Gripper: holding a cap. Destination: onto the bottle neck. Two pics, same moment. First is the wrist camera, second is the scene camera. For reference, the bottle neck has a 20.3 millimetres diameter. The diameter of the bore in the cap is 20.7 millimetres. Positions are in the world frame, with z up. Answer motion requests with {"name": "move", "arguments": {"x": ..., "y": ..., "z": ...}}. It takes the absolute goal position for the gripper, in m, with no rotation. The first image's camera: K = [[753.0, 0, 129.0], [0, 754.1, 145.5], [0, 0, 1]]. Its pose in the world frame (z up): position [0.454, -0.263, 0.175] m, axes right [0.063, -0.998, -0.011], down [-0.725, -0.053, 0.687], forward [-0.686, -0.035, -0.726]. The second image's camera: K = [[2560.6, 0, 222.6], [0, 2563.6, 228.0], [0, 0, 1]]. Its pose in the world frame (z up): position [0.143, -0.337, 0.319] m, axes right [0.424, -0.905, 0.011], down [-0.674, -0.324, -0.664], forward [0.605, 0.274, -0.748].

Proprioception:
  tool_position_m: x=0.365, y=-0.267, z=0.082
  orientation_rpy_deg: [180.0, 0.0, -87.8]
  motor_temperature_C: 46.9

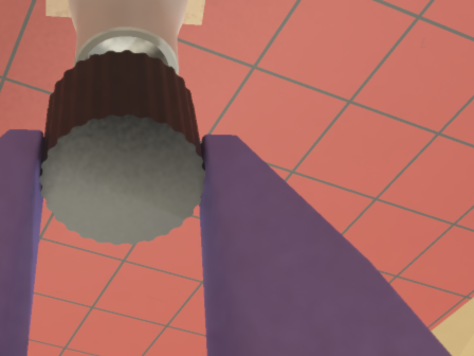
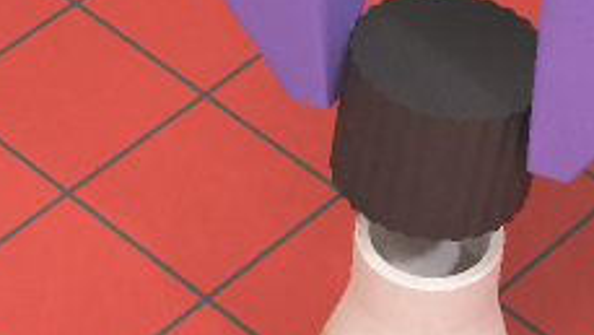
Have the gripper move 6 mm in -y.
{"name": "move", "arguments": {"x": 0.365, "y": -0.273, "z": 0.082}}
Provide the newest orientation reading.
[180.0, 0.0, -87.8]
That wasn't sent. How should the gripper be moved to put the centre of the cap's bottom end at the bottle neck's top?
{"name": "move", "arguments": {"x": 0.366, "y": -0.268, "z": 0.070}}
